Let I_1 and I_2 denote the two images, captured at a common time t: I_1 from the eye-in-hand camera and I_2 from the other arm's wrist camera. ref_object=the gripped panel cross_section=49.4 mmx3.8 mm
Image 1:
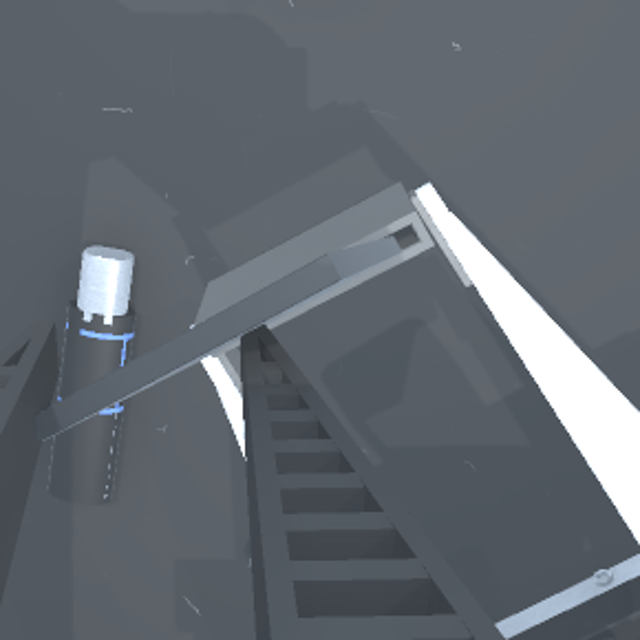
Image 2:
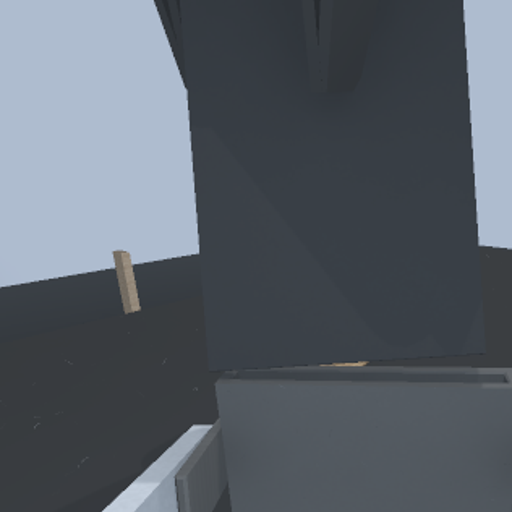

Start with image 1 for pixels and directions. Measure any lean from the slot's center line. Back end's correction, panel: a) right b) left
a
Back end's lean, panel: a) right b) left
b
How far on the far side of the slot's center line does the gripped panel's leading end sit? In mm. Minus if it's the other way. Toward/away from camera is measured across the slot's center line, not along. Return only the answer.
2.0
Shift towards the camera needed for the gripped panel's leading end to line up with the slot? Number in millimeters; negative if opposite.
2.0
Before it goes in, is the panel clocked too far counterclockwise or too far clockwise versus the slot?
counterclockwise
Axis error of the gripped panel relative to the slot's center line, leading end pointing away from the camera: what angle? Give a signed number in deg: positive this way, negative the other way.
13.5
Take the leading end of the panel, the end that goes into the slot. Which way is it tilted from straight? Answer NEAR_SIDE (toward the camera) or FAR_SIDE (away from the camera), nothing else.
FAR_SIDE
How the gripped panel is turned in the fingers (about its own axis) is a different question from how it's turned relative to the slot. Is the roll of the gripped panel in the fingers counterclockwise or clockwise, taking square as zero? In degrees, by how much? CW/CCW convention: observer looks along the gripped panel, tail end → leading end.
counterclockwise, 28.3 degrees
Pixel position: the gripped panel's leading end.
(295, 299)
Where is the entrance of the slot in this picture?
(311, 286)
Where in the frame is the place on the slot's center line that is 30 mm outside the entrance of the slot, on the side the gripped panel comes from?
(312, 341)
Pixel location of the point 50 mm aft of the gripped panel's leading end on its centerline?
(223, 331)
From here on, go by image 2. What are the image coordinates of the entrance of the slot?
(367, 375)
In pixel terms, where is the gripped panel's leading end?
(345, 362)
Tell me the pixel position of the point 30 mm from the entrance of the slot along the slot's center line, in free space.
(364, 206)
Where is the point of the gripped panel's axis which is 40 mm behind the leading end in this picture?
(329, 140)
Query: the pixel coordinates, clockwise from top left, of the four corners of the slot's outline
(238, 369), (504, 372), (509, 382), (230, 378)
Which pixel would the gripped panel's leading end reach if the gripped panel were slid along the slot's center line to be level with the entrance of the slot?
(346, 375)
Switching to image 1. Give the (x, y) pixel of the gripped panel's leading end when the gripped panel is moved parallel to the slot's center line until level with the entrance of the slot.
(295, 295)
